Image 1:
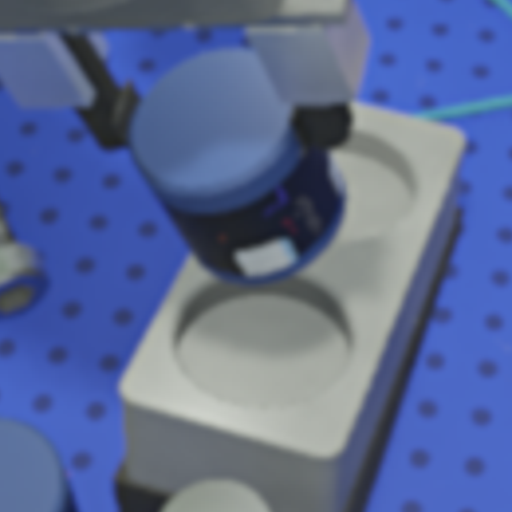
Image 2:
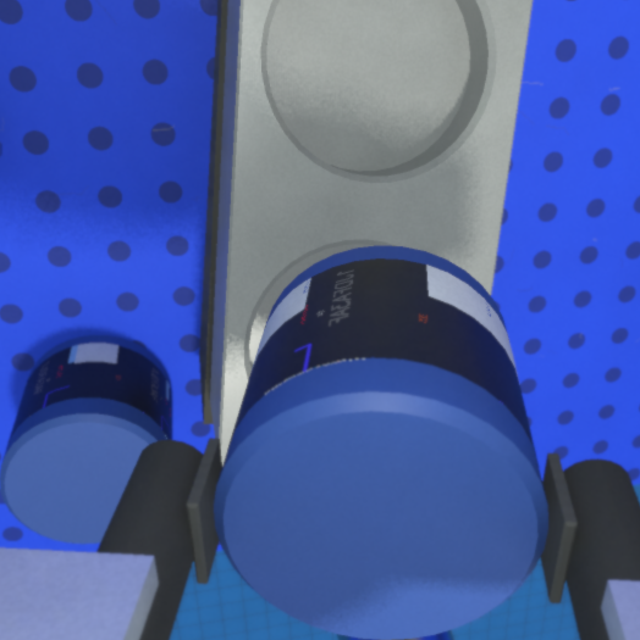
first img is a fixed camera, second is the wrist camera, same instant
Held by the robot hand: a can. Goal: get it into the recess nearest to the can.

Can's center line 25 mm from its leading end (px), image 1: [243, 172]
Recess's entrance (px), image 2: [355, 348]

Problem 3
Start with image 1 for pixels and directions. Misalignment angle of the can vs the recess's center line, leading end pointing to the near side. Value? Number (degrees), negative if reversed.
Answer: -9

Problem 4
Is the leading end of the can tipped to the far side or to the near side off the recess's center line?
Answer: Far side

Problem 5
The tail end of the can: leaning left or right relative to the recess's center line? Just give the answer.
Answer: Left

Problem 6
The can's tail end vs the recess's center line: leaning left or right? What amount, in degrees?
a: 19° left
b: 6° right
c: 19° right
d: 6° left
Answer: a
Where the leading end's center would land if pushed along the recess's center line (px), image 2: [344, 301]
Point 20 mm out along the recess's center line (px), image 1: [265, 293]
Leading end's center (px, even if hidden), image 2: [384, 352]
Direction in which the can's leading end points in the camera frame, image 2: [0.06, -0.49, 0.87]
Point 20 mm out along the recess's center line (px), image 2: [372, 373]
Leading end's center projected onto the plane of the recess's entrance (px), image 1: [265, 301]
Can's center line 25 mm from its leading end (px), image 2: [382, 421]
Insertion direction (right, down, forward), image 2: [-0.22, -0.27, 0.94]
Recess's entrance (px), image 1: [264, 333]
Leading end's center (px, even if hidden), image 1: [268, 215]

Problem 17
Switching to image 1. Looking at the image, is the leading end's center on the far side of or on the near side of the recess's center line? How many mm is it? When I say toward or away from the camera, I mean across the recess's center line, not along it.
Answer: 14.2 mm to the far side

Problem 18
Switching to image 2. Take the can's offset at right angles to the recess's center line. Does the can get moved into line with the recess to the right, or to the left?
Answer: right

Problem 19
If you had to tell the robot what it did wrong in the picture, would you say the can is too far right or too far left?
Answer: I'd say it's too far left.

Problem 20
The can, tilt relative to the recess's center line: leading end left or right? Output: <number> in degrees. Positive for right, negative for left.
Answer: 16

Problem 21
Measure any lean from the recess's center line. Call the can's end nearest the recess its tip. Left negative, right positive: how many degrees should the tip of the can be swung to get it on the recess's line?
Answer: -16°
